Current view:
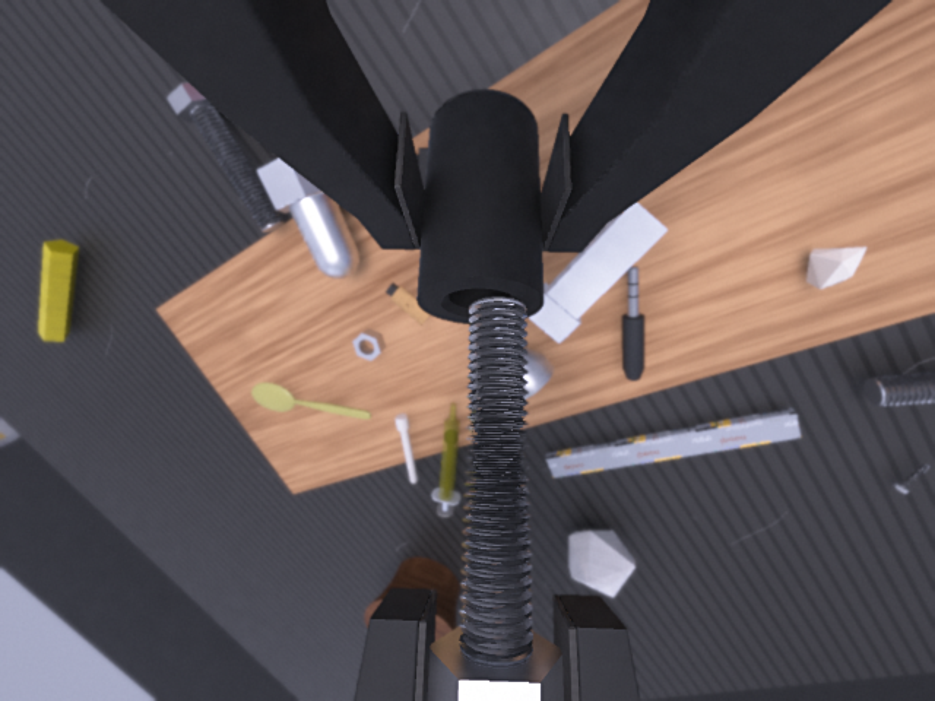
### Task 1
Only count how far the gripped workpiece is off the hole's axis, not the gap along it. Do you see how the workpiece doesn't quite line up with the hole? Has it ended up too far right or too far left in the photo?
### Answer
It's ended up too far right.

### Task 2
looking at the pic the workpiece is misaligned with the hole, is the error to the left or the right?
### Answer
to the right

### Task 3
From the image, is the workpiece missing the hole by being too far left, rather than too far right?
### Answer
No
